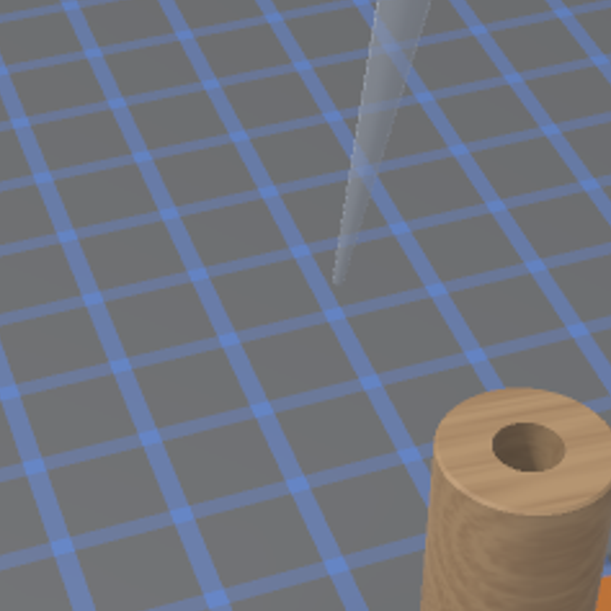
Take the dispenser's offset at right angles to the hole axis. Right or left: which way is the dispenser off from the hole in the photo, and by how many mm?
Left, 22.9 mm
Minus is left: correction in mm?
22.9 mm
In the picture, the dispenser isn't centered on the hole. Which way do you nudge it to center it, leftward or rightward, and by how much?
Rightward, 22.9 mm
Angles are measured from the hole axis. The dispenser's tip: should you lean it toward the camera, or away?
away
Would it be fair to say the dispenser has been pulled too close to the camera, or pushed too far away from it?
pushed
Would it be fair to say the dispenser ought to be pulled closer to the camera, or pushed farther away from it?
pulled
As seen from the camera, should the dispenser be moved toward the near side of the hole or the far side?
near
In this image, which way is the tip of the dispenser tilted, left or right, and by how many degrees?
Left, 9.6 degrees
